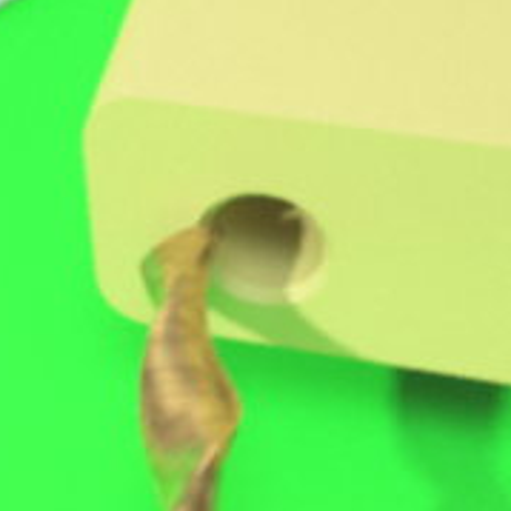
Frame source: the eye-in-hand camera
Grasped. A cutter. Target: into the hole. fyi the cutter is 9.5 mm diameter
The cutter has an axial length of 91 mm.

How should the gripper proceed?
Swing the cutter's tail end 15 degrees left and 6 degrees away from the camera, pivoting on its leading end. Shift the cutter 7.6 mm right and 1.8 mm towards the camera. Then guide it straight in.
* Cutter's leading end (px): (180, 250)
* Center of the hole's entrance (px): (262, 251)
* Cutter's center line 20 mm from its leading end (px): (190, 410)
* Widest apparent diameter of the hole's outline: 120 px
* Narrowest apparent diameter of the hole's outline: 92 px
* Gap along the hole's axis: 1.4 mm
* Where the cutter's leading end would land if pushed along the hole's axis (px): (184, 240)
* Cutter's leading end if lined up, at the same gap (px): (259, 262)
